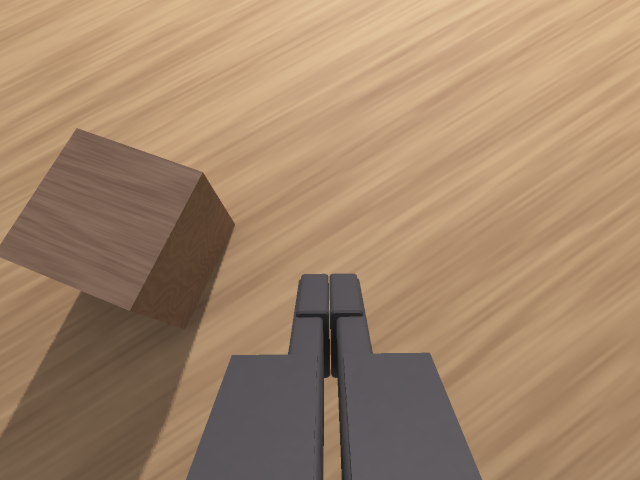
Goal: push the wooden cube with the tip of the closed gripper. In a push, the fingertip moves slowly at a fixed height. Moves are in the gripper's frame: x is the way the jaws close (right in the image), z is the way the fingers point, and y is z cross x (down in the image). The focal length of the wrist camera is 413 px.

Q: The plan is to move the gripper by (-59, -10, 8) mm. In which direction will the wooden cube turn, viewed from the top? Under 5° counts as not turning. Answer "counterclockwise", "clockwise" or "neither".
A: clockwise

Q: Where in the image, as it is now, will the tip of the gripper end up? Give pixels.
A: (137, 265)

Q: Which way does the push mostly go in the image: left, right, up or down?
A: left
